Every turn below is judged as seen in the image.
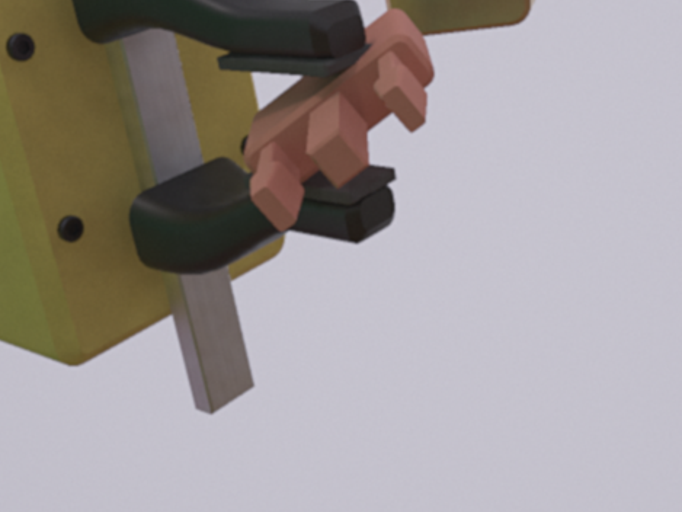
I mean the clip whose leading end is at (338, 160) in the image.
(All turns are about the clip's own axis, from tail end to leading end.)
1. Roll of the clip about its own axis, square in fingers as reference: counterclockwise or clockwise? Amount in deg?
Counterclockwise, 29 deg
